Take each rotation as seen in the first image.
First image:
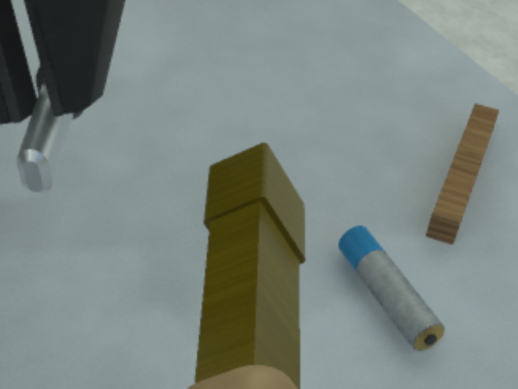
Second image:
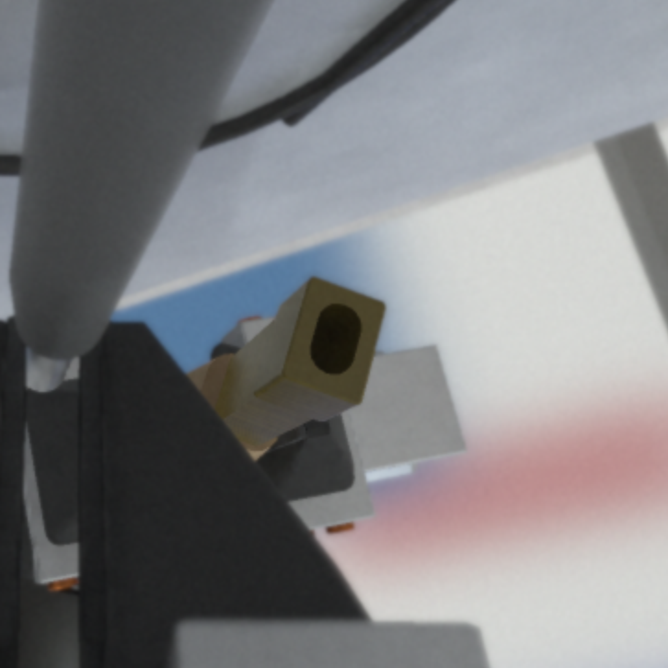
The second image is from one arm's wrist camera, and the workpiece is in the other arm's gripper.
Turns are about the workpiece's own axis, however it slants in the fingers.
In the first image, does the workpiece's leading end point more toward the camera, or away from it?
away

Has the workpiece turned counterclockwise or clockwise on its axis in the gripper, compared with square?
counterclockwise

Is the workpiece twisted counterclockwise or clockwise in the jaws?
counterclockwise
